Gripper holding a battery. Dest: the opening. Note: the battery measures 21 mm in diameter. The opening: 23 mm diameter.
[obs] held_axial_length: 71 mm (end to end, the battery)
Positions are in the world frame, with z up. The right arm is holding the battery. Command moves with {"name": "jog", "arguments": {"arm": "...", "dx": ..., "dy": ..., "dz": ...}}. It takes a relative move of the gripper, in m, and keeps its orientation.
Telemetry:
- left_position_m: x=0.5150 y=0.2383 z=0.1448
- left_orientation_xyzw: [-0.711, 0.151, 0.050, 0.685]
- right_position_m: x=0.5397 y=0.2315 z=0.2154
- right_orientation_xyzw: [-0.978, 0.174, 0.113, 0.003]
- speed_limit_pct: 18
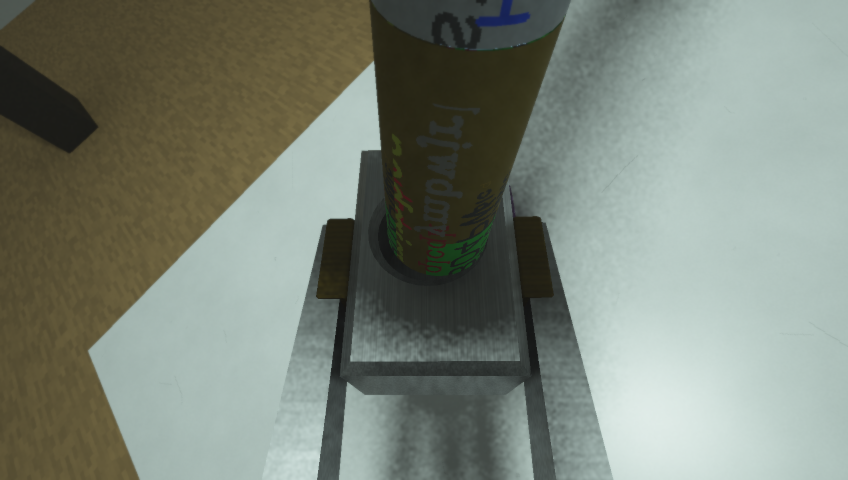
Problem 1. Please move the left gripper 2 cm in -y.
{"name": "jog", "arguments": {"arm": "left", "dx": 0.0000, "dy": -0.0200, "dz": 0.0000}}
